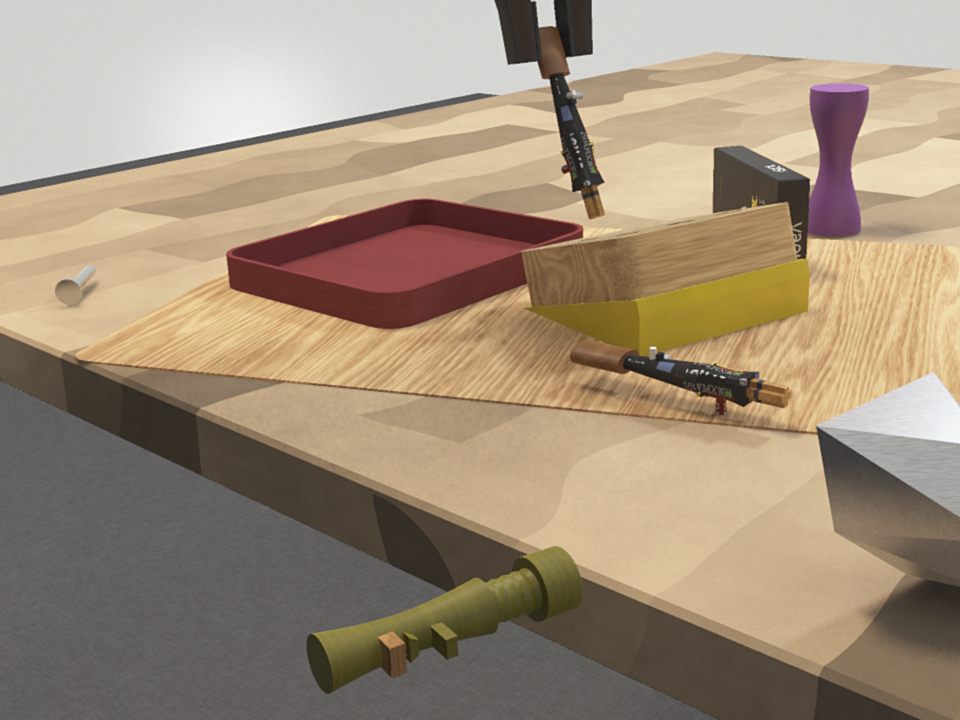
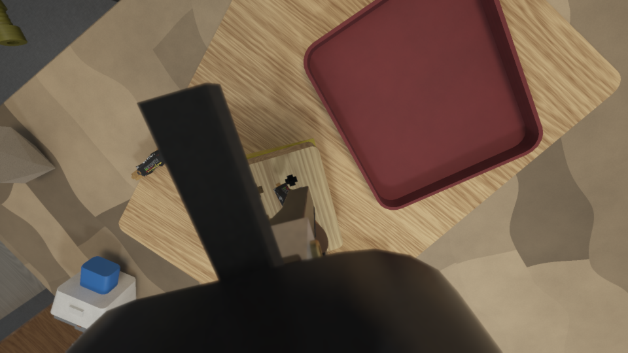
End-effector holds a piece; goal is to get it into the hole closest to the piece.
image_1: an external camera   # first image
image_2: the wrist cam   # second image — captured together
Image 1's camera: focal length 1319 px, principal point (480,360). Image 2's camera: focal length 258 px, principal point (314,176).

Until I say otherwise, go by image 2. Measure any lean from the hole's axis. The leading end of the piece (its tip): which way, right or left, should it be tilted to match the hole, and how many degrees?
Right, 10°

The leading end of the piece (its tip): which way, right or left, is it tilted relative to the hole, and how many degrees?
Left, 10°

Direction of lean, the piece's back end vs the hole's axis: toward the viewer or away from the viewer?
Toward

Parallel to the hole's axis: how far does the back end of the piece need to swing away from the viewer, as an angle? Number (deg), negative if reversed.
+2

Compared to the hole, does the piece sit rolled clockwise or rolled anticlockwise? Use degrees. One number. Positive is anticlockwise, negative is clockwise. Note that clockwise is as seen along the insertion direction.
+9

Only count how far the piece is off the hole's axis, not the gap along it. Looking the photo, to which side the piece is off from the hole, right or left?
Left

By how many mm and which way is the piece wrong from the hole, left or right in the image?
9.3 mm left

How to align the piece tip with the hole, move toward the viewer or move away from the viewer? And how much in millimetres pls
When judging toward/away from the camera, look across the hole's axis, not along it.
Toward, 1.3 mm
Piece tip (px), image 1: (597,216)
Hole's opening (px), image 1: (588,239)
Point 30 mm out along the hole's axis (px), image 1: (576,170)
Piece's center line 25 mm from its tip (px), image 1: (580,160)
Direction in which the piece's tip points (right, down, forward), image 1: [0.27, 0.96, -0.05]
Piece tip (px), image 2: (279,187)
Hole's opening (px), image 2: (291,180)
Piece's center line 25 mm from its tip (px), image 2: (287,197)
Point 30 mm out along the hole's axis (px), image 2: (294,193)
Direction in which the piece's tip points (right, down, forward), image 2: [-0.32, -0.22, 0.92]
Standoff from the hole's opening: 9.0 mm
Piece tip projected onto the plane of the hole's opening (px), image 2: (279,183)
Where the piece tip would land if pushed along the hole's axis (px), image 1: (600,237)
